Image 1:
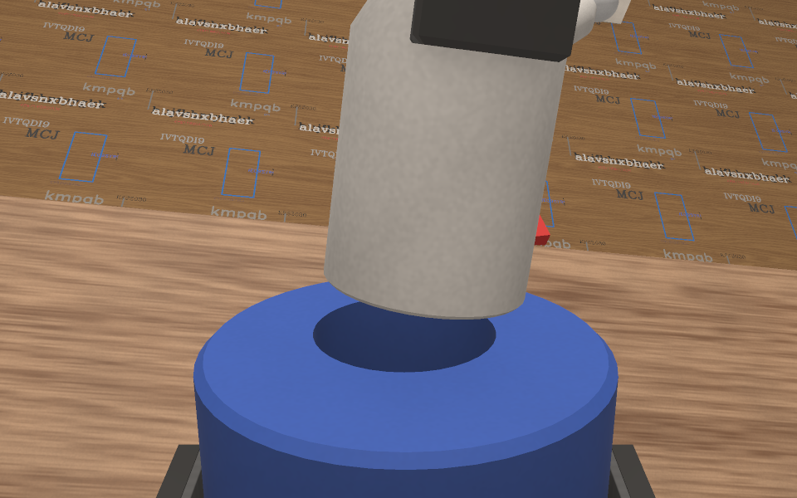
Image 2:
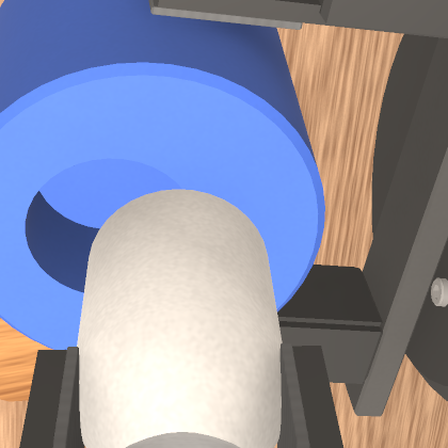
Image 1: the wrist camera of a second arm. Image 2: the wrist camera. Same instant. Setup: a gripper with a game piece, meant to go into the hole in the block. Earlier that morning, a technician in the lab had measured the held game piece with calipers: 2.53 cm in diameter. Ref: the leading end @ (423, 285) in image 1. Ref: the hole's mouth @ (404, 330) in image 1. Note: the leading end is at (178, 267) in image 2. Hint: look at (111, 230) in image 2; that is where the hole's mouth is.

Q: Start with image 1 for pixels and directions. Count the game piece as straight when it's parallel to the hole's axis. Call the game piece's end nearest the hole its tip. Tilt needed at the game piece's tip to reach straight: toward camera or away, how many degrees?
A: Away, 4°

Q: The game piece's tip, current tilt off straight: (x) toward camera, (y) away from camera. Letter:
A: x

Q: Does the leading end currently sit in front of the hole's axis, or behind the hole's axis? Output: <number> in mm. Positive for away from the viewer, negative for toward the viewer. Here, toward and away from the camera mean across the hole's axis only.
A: -9.2

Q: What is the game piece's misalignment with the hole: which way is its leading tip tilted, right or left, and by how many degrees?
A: Left, 7 degrees

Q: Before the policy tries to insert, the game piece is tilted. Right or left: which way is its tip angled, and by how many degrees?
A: Left, 7 degrees
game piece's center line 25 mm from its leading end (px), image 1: (452, 84)
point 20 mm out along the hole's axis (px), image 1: (404, 192)
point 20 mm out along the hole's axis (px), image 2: (110, 321)
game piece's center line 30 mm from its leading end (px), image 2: (180, 403)
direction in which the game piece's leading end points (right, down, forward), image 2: [-0.01, -0.40, 0.92]
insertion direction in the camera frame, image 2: [-0.05, -0.52, 0.85]
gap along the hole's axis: 10.4 mm
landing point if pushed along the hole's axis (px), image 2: (174, 223)
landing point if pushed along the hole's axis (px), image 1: (423, 359)

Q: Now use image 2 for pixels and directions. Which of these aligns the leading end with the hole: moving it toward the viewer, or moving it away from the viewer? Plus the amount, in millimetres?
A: away, 0.7 mm

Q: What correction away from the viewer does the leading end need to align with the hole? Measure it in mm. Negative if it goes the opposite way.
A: 0.7
